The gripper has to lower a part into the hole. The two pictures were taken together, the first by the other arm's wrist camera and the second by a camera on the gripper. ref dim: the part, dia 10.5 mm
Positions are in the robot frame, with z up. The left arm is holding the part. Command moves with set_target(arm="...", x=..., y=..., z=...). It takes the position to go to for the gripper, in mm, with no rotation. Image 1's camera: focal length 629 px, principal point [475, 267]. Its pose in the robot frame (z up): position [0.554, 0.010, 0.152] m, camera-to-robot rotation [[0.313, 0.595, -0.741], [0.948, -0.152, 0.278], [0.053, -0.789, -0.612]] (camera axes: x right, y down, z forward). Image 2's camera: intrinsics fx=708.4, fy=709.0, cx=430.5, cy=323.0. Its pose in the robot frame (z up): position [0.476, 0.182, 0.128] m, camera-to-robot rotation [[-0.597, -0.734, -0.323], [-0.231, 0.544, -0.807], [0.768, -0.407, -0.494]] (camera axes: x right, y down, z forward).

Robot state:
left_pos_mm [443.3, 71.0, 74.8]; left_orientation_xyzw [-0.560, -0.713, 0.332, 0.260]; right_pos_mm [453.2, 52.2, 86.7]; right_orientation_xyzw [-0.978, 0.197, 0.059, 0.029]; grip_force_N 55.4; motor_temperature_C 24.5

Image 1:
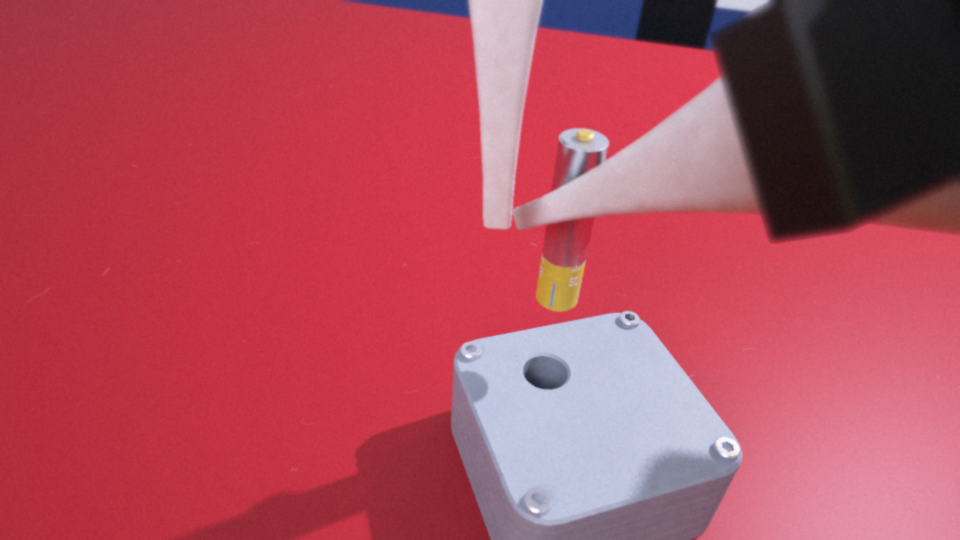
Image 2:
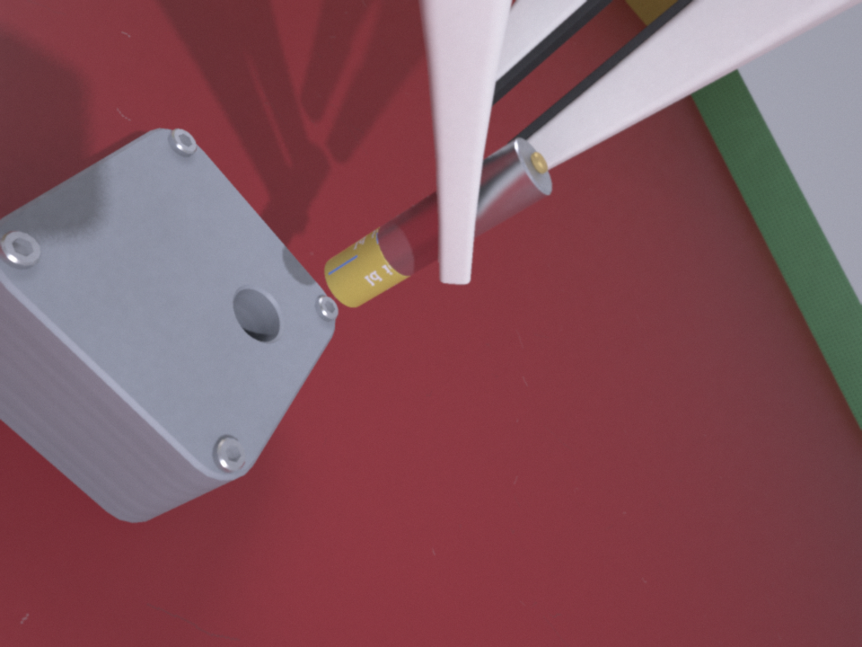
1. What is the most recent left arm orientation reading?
[-0.560, -0.713, 0.332, 0.260]
